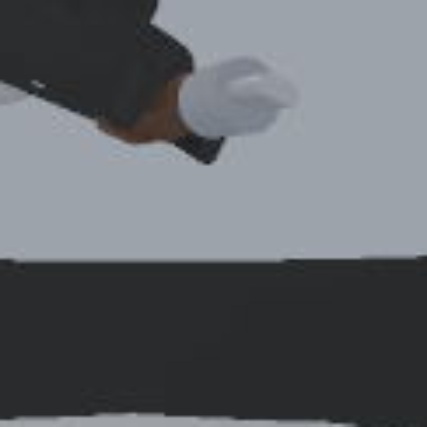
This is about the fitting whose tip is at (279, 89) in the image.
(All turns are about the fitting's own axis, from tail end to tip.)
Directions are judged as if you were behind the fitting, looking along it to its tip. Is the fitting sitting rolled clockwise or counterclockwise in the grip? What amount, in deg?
0°

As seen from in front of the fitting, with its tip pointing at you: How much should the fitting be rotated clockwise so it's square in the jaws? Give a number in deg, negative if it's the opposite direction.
0
